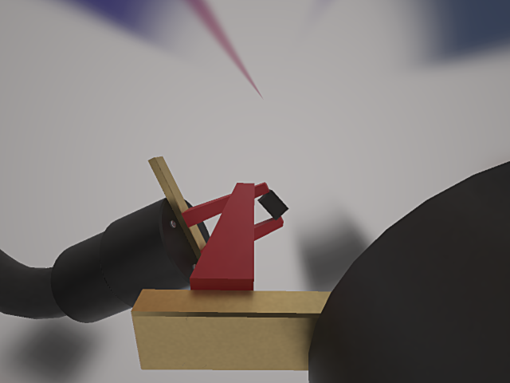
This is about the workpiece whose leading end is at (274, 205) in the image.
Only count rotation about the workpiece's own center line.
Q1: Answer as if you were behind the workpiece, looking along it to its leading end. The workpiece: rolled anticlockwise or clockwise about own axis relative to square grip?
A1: clockwise

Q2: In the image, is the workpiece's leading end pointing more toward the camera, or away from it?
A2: toward

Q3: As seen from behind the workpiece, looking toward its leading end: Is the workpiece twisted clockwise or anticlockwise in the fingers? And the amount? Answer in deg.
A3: 17.5 degrees clockwise

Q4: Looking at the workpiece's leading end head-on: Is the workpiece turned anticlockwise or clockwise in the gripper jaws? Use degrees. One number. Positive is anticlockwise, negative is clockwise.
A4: 17.5
